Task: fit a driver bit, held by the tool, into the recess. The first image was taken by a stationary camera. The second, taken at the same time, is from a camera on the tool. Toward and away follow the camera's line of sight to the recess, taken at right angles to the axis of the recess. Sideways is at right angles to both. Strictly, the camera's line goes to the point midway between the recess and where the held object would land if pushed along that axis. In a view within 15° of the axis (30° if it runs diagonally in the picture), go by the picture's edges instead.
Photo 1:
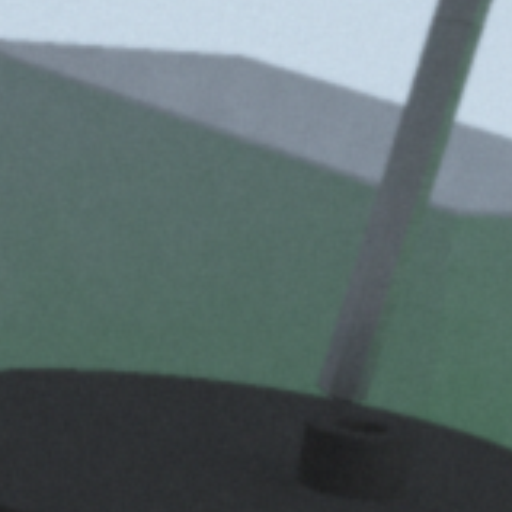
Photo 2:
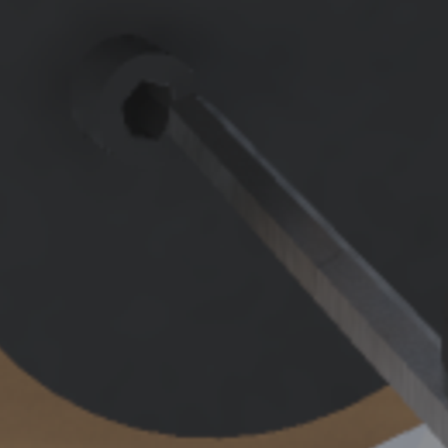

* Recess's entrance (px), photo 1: (360, 426)
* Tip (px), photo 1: (340, 394)
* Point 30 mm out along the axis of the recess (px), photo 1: (408, 88)
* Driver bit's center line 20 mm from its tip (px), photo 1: (407, 182)
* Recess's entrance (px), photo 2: (150, 110)
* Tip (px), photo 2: (189, 118)
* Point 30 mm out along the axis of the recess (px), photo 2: (340, 240)
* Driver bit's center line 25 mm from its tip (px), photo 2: (292, 229)
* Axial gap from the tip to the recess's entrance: 2 mm
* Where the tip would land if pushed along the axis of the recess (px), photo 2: (177, 109)
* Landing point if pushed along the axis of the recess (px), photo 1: (337, 419)

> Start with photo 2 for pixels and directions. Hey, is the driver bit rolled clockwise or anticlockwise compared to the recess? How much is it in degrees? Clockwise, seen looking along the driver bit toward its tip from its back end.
19.8 degrees clockwise

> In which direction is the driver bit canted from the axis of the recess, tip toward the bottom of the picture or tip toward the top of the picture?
Up

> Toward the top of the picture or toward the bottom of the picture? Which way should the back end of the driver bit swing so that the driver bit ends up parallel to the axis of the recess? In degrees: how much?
5.9 degrees up

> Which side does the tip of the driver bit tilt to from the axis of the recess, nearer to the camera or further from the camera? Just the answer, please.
Further

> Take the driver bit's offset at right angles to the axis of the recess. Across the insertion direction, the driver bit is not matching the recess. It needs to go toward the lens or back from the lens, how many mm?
Toward the lens, 2 mm.

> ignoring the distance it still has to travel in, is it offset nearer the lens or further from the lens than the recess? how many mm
further from the lens, 2 mm

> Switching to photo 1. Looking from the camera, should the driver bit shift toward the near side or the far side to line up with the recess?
Near side

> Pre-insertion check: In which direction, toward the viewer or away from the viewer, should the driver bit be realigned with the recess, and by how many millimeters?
Toward the viewer, 1 mm

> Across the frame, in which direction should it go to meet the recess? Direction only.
right

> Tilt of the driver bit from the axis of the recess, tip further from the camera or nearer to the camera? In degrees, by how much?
4.9 degrees further

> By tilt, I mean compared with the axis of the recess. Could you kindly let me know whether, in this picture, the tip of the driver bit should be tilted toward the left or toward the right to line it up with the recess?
The tip should be tilted toward the right.

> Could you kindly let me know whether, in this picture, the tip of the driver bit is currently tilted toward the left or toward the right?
The tip is tilted toward the left.
